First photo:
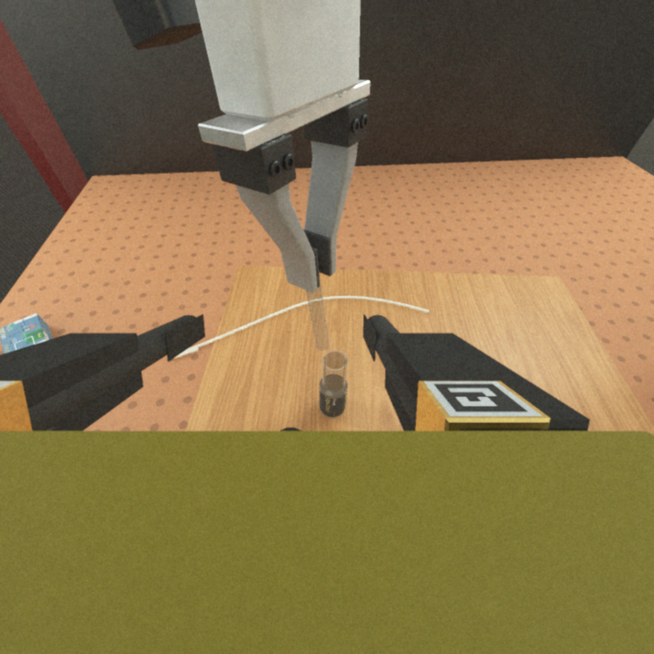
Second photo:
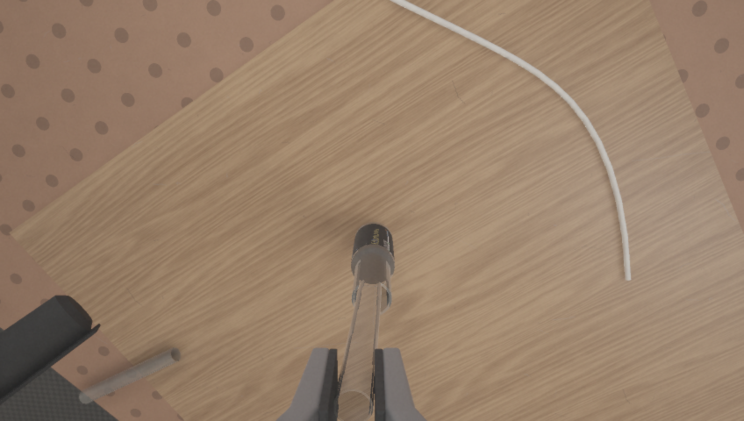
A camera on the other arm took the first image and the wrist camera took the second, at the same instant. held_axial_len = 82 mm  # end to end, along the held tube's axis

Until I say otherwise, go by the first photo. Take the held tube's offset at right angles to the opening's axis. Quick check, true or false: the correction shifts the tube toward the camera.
True
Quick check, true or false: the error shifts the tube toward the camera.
False
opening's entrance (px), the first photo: (335, 360)
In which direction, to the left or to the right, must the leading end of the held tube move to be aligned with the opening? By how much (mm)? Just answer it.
9.7 mm right
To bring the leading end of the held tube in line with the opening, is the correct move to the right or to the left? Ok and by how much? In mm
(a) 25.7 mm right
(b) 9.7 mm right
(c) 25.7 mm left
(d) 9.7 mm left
b
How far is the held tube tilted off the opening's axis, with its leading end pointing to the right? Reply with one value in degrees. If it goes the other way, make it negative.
6.5
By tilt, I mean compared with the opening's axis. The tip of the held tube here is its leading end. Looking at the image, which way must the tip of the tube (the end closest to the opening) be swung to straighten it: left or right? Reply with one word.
left
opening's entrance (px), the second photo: (371, 299)
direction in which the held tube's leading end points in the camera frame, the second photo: [0.05, -0.19, 0.98]
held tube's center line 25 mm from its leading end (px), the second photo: (366, 312)
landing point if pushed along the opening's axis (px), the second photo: (370, 277)
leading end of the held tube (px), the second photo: (370, 288)
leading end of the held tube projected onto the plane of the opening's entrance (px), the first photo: (322, 353)
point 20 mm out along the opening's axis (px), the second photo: (370, 321)
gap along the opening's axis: 11.0 mm
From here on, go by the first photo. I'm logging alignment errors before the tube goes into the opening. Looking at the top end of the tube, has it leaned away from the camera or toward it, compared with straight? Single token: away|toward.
away
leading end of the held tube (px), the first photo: (322, 345)
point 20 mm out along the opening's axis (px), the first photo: (335, 344)
